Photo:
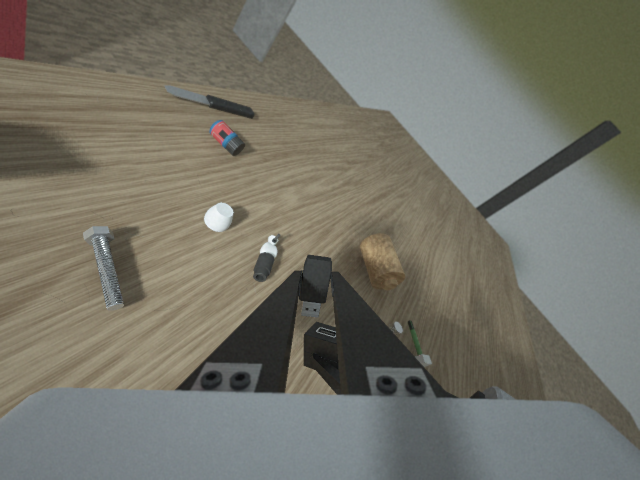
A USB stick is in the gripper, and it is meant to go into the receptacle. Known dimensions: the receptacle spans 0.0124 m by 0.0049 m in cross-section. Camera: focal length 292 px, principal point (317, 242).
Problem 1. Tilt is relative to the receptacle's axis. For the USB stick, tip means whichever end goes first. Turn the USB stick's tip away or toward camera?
toward

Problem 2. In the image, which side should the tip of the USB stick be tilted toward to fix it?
Right

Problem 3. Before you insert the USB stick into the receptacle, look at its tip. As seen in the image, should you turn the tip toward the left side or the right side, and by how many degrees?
The right side, 7.5 degrees

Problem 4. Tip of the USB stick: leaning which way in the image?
Left

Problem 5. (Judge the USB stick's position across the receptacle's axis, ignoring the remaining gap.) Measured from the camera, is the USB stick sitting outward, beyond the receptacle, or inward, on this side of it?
Outward

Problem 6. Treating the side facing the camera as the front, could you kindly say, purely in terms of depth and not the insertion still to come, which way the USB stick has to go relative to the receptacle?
Toward the front

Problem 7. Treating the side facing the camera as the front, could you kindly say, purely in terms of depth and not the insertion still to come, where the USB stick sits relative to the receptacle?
Behind it

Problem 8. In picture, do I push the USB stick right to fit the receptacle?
Yes

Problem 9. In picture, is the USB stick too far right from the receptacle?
No

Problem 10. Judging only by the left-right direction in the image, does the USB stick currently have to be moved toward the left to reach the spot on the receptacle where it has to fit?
No

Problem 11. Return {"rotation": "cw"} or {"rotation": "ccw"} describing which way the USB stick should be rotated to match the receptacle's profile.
{"rotation": "cw"}

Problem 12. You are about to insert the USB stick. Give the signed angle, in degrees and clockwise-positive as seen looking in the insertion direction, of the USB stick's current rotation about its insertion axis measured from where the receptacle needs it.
-28.3°

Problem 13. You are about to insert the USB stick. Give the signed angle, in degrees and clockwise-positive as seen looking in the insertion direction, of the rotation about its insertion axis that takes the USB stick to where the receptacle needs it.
+28.3°
